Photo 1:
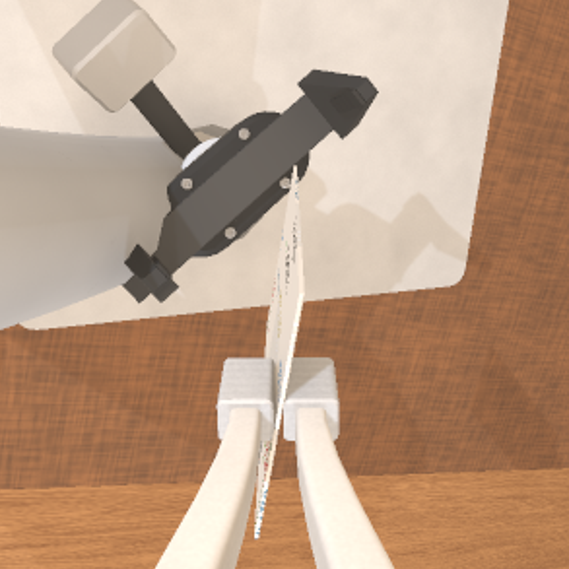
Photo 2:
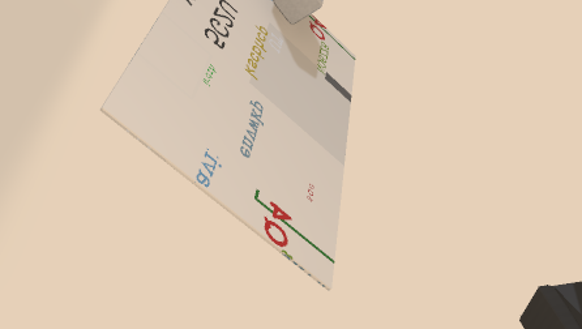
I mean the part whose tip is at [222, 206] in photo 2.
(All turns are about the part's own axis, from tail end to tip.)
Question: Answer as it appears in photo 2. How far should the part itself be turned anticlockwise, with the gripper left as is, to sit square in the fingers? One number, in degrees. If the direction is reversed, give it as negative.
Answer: -9
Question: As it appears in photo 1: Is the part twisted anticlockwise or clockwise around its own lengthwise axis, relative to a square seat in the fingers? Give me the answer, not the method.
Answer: clockwise
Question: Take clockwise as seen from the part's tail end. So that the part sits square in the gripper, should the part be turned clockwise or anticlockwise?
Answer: anticlockwise
